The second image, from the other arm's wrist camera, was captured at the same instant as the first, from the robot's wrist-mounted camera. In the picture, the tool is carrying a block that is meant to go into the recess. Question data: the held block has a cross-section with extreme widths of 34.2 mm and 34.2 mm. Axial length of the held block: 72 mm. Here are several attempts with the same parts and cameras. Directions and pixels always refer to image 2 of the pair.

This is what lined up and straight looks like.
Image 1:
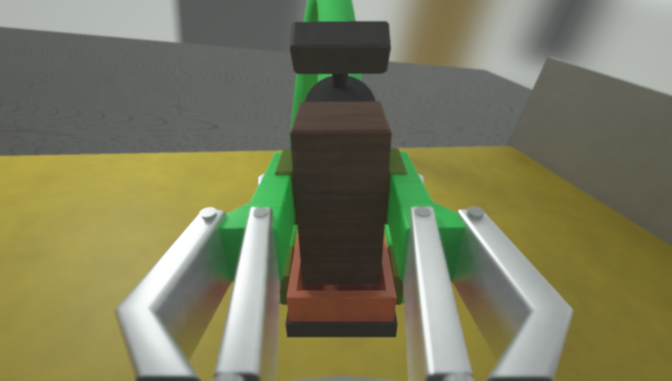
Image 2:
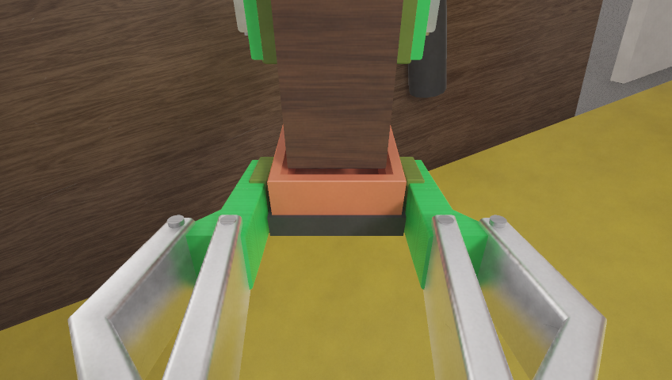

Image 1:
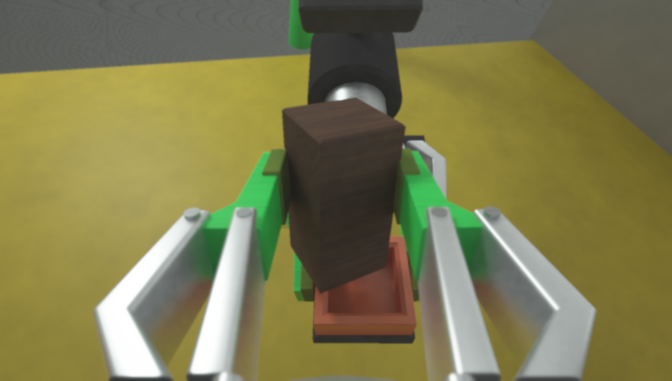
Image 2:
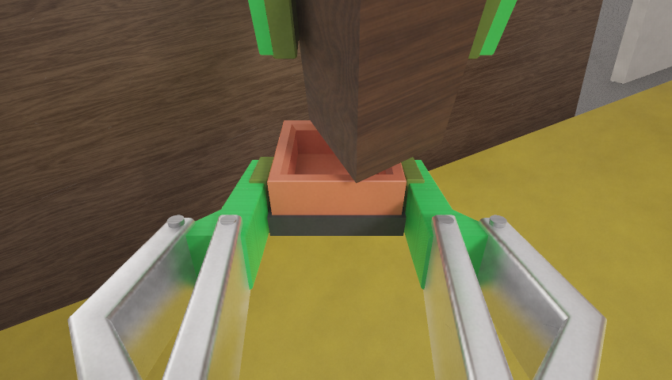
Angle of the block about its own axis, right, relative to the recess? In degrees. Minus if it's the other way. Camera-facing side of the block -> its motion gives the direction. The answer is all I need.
28.4
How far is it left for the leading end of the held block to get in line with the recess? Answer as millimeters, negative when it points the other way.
13.3
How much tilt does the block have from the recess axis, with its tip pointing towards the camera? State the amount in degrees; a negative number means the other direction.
-18.0
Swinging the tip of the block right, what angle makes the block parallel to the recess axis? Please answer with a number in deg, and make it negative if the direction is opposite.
-0.9
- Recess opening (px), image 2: (336, 146)
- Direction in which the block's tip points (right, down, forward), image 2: [0.03, 0.57, 0.82]

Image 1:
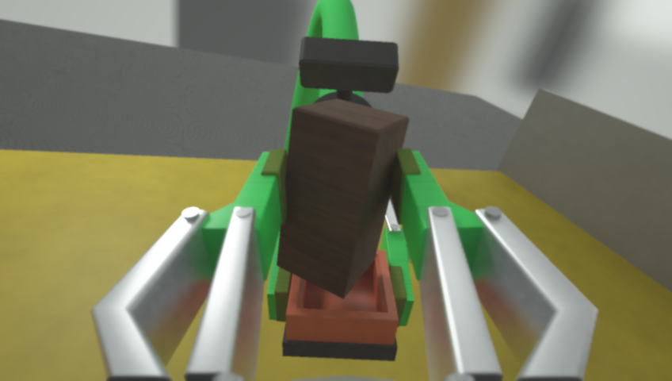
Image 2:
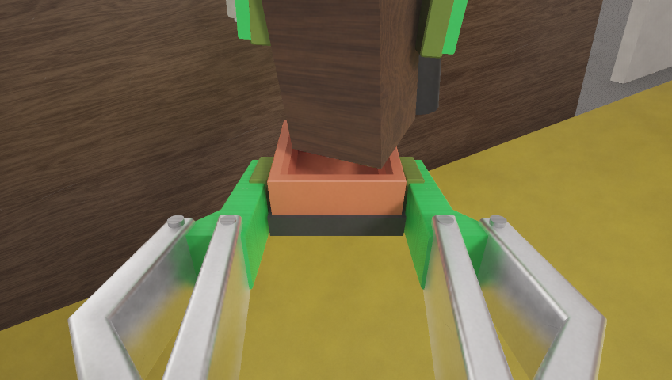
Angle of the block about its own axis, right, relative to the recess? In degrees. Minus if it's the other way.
-28.0
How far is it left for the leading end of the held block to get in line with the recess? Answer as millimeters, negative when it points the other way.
7.3
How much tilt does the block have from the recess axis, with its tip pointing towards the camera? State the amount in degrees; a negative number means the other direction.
-3.4
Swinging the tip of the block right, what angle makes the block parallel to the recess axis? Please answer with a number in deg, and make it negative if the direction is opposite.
-5.3
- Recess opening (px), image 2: (336, 146)
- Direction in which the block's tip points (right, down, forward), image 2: [0.09, 0.76, 0.64]

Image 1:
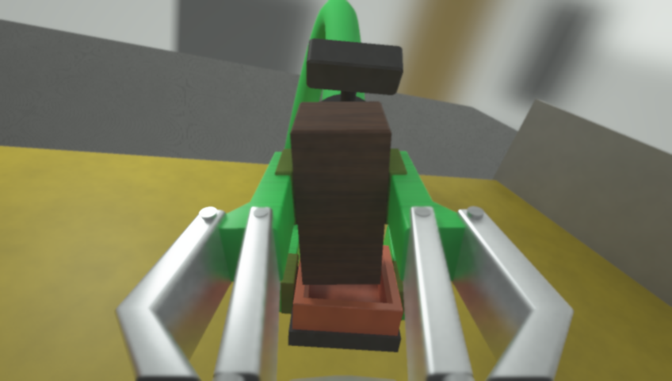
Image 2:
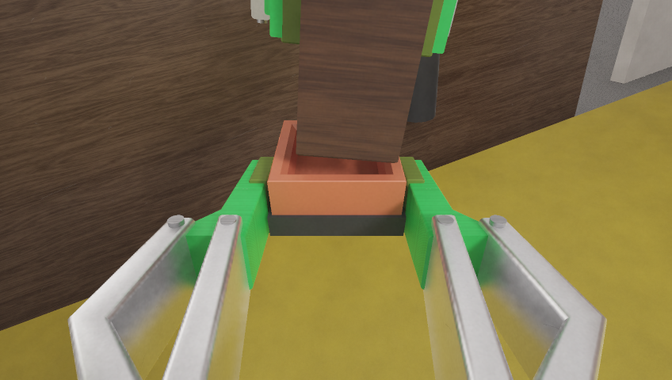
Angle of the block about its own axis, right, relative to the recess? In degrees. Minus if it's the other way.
0.0
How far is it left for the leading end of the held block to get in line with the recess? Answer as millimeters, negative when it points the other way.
3.4
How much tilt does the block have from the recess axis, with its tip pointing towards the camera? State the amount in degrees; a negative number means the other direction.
3.8
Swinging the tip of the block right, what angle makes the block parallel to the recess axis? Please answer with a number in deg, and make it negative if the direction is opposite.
5.3
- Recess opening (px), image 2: (336, 146)
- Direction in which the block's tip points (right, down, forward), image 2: [-0.09, 0.83, 0.55]

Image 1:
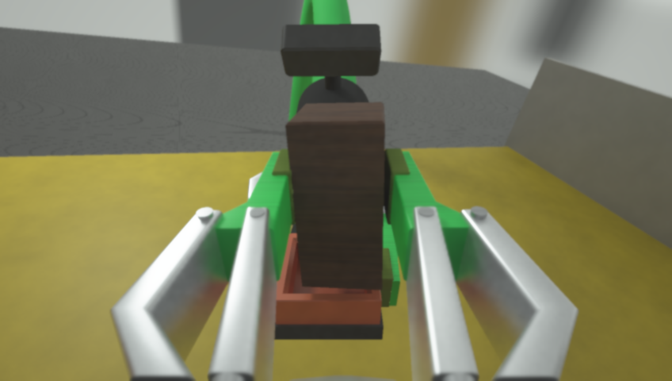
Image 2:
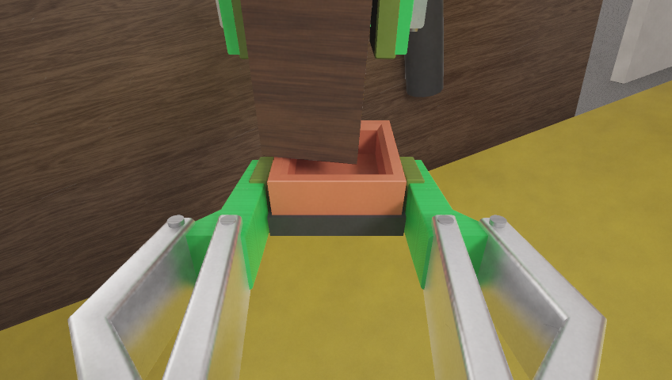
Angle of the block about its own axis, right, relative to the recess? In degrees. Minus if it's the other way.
-5.9
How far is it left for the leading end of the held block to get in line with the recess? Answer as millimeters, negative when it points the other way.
-8.0
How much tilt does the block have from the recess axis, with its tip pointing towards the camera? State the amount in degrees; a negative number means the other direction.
-6.0
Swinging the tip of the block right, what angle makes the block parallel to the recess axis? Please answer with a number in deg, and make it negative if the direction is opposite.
1.7
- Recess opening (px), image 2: (336, 146)
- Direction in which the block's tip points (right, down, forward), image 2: [-0.03, 0.73, 0.68]
